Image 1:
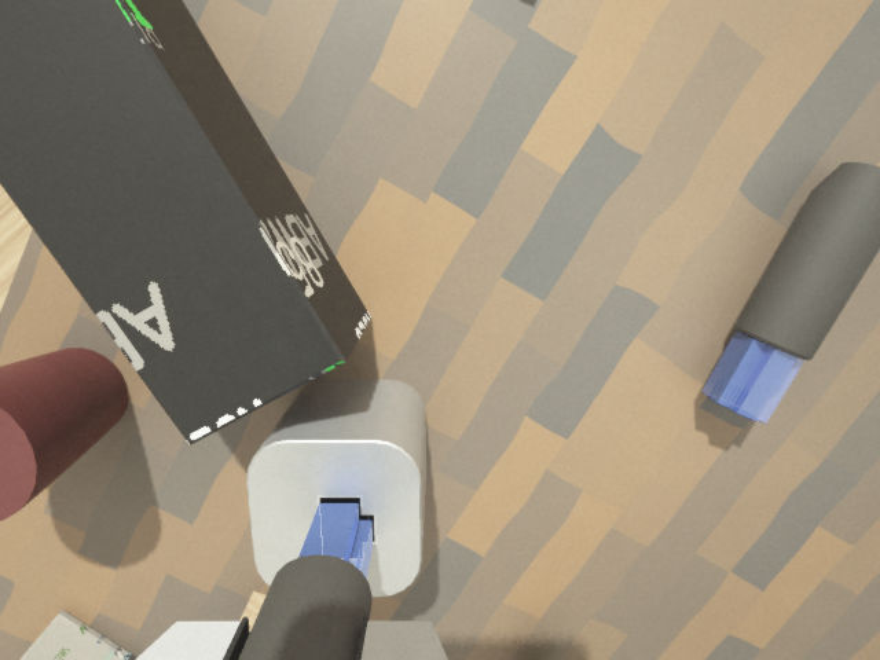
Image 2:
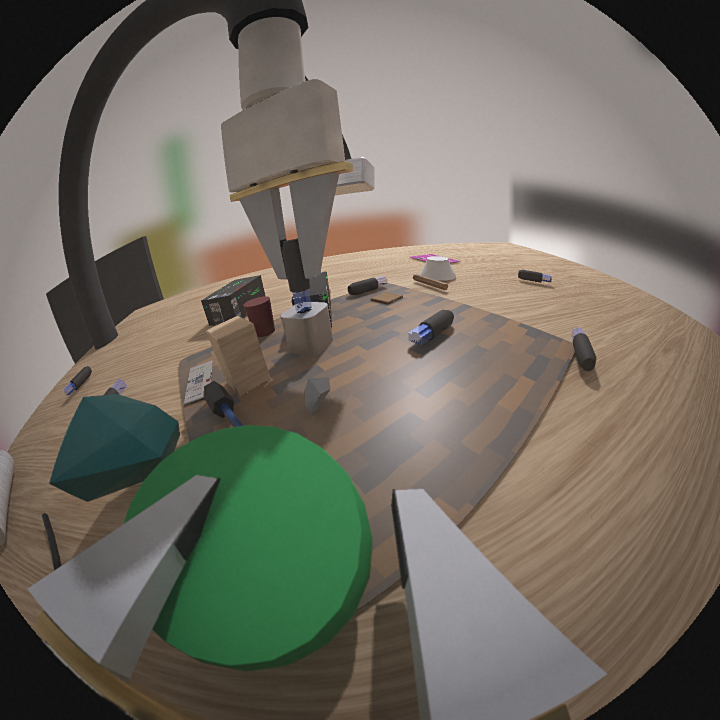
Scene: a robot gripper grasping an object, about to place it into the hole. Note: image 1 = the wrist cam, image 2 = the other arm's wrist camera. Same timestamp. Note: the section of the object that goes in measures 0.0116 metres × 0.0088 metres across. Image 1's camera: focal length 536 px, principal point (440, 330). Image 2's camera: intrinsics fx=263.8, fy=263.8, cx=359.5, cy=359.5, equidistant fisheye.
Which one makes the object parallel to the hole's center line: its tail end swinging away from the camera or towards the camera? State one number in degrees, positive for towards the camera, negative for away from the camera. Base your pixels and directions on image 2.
0
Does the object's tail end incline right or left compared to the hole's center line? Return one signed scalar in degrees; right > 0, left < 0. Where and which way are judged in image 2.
0
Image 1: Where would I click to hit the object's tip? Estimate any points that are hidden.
(340, 532)
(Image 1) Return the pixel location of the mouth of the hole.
(341, 528)
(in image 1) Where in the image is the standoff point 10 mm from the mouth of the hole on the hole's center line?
(330, 566)
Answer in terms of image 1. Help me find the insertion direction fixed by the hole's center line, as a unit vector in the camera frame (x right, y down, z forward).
[0.00, -0.25, 0.97]
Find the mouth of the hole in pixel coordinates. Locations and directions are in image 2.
(304, 310)
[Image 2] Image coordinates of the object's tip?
(304, 308)
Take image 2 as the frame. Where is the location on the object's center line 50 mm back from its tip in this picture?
(291, 241)
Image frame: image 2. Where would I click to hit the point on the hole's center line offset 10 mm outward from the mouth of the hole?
(301, 297)
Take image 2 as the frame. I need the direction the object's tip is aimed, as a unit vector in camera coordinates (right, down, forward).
[0.10, 0.84, 0.53]
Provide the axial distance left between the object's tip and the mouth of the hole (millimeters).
1 mm
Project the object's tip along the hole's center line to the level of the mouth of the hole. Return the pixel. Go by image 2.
(304, 310)
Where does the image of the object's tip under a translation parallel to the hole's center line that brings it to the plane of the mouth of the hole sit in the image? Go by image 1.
(341, 528)
